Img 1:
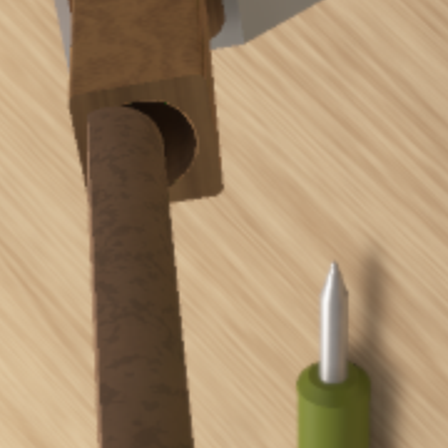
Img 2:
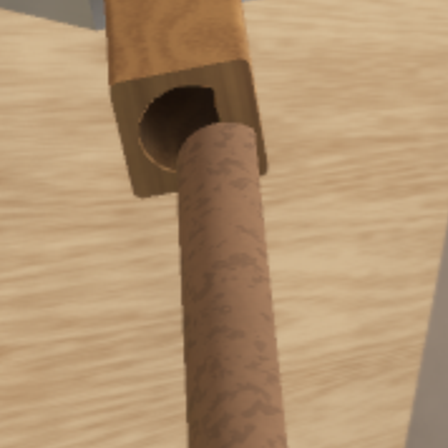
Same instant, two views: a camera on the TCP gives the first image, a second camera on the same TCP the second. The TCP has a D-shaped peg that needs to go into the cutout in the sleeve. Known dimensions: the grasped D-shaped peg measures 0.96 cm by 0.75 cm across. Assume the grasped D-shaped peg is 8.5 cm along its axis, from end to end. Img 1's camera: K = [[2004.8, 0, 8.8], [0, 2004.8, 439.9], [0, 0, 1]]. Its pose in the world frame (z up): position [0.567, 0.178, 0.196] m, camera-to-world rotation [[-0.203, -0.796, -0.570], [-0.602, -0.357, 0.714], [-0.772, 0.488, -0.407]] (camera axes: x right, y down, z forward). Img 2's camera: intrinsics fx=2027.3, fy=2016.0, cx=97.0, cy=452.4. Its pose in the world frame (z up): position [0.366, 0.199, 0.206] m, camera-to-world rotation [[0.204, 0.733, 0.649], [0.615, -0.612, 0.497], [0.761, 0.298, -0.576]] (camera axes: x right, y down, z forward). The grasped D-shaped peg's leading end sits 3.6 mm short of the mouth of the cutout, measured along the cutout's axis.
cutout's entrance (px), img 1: (146,146)
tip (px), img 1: (114,148)
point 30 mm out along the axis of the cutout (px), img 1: (151,306)
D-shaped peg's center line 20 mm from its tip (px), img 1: (122,261)
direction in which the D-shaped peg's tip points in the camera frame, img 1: [0.01, -0.62, 0.78]
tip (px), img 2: (225,164)
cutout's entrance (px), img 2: (190,130)
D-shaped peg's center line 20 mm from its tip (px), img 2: (234,277)
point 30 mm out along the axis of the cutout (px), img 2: (210,315)
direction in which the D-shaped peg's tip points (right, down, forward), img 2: [0.01, -0.62, 0.78]
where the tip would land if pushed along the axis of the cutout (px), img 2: (222,144)
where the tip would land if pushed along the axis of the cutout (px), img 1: (114,130)
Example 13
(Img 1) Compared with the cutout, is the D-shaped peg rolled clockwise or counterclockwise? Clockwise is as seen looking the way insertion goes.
clockwise
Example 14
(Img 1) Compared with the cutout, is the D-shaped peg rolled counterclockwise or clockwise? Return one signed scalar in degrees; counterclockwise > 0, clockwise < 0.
-10.7
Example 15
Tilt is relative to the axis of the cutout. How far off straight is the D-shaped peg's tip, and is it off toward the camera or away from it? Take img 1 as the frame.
2.7°, toward the camera
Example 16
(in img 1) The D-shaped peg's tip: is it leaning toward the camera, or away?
toward
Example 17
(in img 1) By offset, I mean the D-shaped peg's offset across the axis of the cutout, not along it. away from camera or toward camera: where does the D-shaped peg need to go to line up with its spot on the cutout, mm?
away from camera, 2 mm
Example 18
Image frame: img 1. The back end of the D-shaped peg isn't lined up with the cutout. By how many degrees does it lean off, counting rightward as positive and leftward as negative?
+1.7°
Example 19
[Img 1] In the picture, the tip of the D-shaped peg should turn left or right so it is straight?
right
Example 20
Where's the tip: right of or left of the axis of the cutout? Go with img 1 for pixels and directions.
left
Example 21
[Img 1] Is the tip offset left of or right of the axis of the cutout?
left
